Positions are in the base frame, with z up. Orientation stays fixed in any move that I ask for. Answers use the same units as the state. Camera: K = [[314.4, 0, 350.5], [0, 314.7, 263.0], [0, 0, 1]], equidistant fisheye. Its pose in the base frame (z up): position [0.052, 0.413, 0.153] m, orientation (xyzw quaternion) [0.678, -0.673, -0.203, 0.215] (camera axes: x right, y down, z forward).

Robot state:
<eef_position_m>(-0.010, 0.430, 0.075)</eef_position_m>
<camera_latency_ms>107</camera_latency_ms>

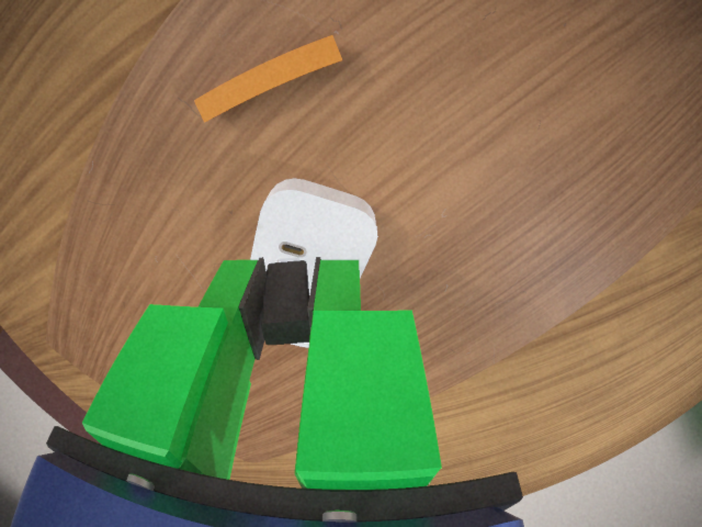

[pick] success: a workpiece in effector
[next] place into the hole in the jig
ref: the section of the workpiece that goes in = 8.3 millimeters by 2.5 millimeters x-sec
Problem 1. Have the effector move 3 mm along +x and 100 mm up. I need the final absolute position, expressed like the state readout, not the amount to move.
(-0.007, 0.430, 0.175)
